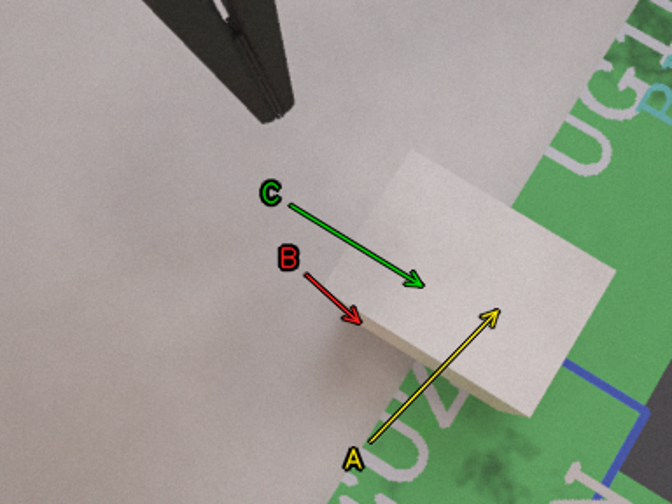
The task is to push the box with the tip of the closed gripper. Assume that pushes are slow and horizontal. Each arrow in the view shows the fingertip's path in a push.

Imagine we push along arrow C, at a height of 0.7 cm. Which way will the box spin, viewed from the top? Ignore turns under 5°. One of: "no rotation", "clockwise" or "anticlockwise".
no rotation
